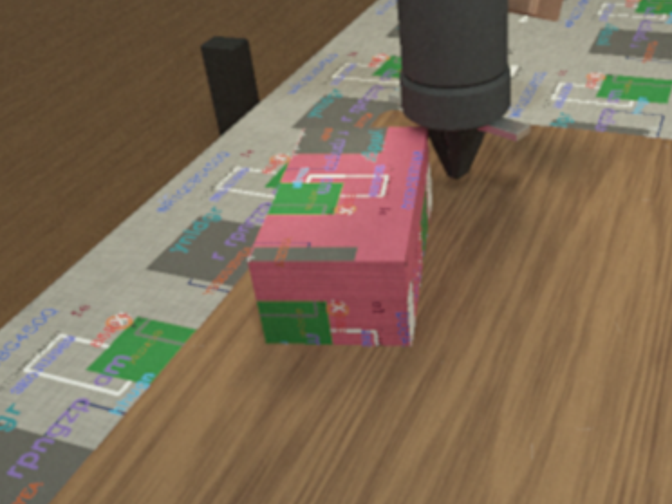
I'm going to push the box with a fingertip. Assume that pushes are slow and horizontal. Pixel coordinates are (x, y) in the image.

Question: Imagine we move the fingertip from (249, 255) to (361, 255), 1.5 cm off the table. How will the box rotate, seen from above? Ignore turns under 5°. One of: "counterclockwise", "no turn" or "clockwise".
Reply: counterclockwise
